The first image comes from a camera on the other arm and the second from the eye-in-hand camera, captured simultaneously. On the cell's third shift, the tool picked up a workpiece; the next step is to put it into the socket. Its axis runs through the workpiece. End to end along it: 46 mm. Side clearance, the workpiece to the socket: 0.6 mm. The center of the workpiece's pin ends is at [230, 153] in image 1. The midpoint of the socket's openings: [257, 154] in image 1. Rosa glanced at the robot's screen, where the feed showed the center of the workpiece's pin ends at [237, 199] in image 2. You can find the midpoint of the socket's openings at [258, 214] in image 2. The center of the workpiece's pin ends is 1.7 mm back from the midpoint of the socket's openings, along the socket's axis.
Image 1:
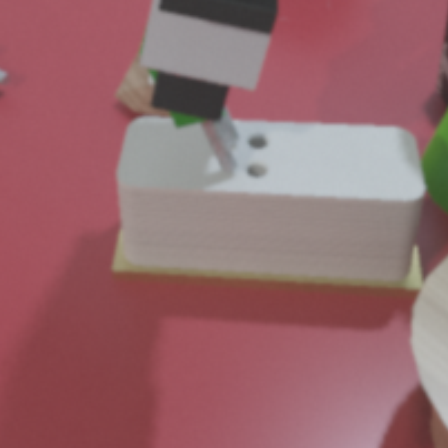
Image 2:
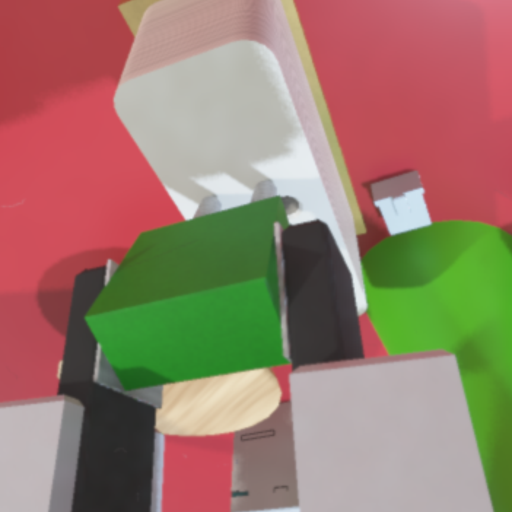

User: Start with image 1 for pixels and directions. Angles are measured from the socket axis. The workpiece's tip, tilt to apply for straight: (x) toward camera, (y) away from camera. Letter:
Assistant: y
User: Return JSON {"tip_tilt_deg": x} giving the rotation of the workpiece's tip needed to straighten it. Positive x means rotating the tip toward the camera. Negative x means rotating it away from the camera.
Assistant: {"tip_tilt_deg": -3}
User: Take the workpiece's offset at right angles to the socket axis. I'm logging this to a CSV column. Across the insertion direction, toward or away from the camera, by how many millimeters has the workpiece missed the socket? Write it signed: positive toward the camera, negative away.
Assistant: 2
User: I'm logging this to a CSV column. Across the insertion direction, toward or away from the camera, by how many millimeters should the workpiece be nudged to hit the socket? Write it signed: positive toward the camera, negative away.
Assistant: -2
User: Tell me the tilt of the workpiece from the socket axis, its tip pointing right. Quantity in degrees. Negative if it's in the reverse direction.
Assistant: 21
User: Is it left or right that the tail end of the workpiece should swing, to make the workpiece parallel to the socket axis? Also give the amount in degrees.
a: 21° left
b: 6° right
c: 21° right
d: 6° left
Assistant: c
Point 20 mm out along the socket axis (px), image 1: [258, 97]
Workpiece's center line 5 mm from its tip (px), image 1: [224, 139]
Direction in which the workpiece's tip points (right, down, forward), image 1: [0.38, 0.81, 0.45]
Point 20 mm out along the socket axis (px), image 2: [257, 290]
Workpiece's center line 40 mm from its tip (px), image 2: [197, 314]
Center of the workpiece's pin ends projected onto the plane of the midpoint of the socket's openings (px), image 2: [238, 193]
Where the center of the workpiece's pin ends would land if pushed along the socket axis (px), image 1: [230, 157]
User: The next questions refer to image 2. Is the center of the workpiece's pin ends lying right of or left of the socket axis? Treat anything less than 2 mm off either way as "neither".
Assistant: Left
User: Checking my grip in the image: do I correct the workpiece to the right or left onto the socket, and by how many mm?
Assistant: Right, 4 mm
